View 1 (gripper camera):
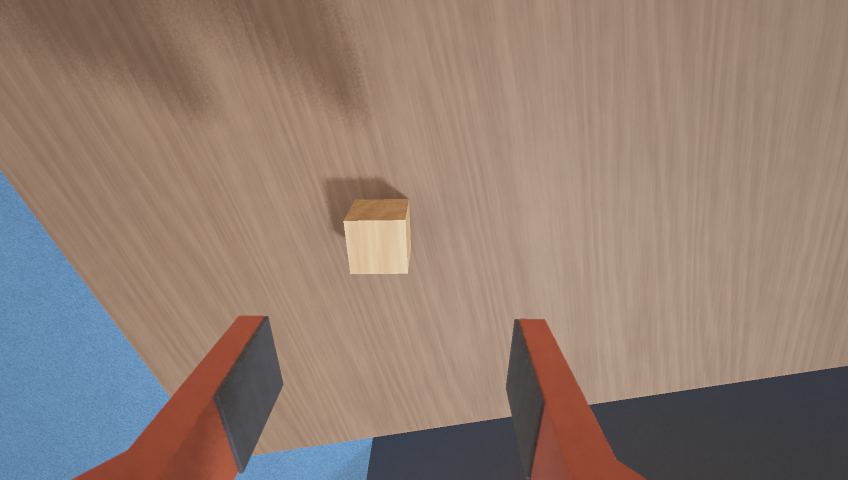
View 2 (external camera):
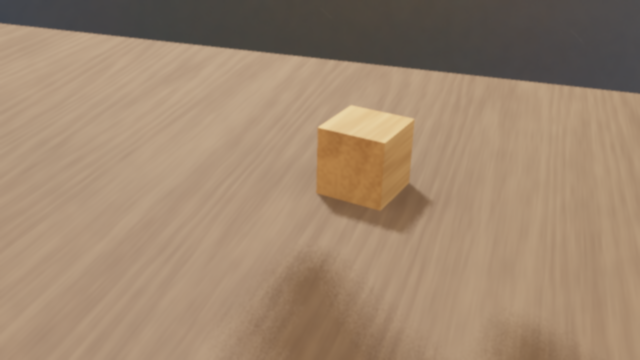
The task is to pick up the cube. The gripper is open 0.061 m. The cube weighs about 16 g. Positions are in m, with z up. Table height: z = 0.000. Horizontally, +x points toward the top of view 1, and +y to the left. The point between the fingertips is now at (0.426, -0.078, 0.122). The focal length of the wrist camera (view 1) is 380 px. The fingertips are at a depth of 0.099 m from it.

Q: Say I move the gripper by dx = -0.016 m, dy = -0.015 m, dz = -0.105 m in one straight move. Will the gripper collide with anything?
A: Yes.

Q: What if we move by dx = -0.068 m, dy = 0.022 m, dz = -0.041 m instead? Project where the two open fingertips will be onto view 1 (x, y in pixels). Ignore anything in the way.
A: (287, 404) and (426, 406)

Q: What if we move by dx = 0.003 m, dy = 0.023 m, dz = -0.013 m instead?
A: (213, 311) and (422, 314)

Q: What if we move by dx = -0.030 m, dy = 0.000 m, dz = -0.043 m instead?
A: (329, 335) and (482, 337)

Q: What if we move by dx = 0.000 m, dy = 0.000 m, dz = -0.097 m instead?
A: (349, 213) and (473, 214)
